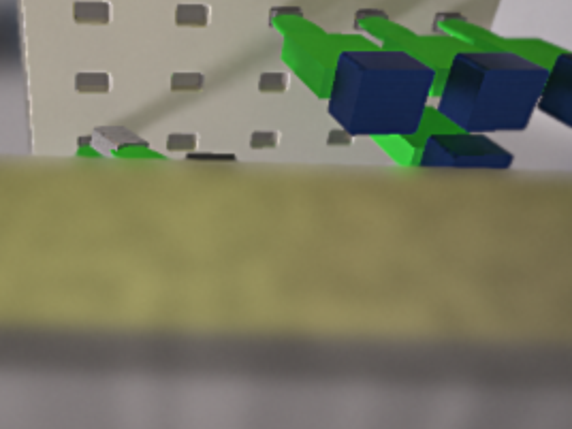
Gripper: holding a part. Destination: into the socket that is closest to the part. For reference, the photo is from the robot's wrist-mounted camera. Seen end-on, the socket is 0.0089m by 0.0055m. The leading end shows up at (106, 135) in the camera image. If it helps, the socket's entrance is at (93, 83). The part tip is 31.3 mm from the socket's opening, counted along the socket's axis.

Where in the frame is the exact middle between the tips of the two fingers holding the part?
(209, 192)

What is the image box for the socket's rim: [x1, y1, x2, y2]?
[76, 73, 109, 92]

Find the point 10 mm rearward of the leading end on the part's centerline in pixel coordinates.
(131, 152)

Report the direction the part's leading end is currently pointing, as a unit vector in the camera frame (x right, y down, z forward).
[-0.65, -0.39, 0.66]

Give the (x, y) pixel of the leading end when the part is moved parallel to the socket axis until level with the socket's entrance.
(98, 82)

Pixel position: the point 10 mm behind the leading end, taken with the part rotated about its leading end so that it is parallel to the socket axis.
(110, 157)

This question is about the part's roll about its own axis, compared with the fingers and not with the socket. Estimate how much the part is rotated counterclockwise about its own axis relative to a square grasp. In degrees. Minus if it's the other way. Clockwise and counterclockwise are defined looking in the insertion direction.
-15

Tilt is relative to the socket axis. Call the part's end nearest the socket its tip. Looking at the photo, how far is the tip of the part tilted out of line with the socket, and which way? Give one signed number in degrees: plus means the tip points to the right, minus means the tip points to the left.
-27°

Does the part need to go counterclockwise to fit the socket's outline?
Yes

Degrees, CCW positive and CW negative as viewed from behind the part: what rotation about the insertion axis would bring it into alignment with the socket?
11°

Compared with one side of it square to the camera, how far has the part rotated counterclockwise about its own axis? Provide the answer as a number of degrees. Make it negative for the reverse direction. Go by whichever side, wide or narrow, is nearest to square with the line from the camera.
32
